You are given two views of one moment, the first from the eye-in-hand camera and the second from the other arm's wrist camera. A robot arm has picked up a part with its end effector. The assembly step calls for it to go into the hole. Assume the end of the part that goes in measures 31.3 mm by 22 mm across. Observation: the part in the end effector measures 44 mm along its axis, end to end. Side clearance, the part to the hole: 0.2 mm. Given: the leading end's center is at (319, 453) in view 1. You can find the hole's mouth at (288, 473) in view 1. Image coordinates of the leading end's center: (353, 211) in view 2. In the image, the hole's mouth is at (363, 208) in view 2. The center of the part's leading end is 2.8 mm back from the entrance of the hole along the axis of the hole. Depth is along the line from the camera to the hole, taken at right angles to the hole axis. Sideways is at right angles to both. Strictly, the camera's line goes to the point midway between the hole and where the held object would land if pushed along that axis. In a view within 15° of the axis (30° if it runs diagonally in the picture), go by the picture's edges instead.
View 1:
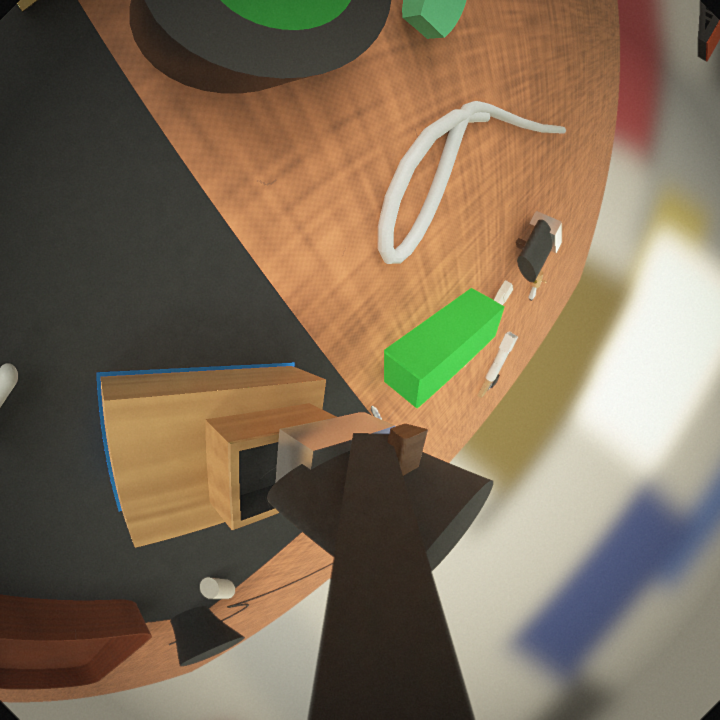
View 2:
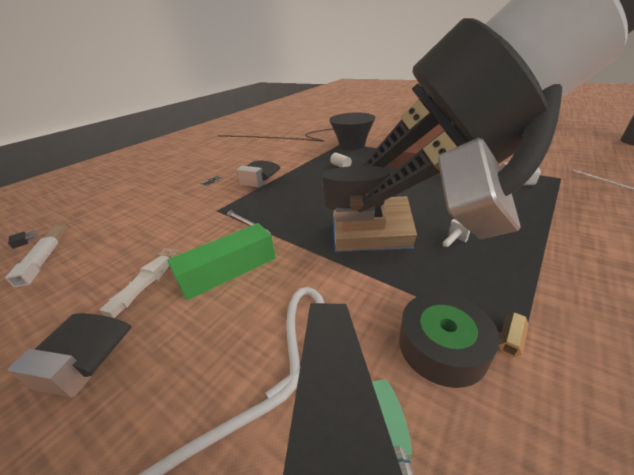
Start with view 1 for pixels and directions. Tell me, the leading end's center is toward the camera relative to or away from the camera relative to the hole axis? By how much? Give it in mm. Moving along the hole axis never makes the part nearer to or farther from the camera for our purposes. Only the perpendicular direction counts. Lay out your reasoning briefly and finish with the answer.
View 1: leading end at (319, 453), hole at (288, 473)
View 2: leading end at (353, 211), hole at (363, 208)
Let g be the gap along the axis, d the offset away from view 1's camera, and s the offset downward in view 1
s ≈ -10.0 mm
In view 1 it looks 3.4 mm out along the axis: 0.76 g + 0.65 d + 0.05 s = 3.4
In view 2 it looks -7.5 mm across the axis (right is positive): -0.86 d + 0.52 s = -7.5
Solving: g = 2.8 mm, d = 2.7 mm
Final answer: away, 2.7 mm

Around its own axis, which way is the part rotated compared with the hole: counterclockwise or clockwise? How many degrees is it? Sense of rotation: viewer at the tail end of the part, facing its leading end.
clockwise, 1°

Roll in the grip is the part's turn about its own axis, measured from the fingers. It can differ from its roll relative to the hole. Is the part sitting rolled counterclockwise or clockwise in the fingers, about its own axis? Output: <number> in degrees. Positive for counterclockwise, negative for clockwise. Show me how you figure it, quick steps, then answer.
Across its leading end, its midline runs from (315, 483) to (323, 420)
Square in the fingers, that would run from (321, 480) to (317, 422)
So it's rolled about 13° clockwise
Final answer: -13

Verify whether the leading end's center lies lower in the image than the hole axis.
no
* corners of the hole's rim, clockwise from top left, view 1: (238, 450), (332, 428), (324, 488), (240, 521)
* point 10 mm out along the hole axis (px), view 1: (311, 490)
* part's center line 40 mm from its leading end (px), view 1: (442, 521)
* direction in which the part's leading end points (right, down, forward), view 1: [-0.75, -0.22, 0.62]
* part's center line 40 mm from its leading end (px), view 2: (355, 177)
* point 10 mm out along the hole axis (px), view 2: (363, 200)
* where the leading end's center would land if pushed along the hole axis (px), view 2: (353, 213)
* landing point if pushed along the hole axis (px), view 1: (312, 449)

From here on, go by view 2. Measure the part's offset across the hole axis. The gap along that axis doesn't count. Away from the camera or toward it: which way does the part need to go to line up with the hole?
away
